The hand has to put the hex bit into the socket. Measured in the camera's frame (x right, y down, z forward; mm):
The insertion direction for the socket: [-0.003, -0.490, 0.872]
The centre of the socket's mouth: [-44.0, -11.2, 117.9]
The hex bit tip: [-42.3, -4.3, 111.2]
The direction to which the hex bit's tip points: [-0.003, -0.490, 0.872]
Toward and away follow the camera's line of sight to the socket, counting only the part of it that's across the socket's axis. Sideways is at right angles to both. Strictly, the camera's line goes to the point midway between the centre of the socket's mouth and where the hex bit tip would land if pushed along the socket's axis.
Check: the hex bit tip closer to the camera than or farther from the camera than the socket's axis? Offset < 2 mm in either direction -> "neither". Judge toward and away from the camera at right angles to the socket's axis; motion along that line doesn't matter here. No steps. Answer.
neither

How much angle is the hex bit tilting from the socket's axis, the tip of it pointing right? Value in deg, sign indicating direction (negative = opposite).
0.0

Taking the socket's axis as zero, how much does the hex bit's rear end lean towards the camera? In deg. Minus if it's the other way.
0.0

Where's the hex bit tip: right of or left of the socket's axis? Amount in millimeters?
right, 3 mm
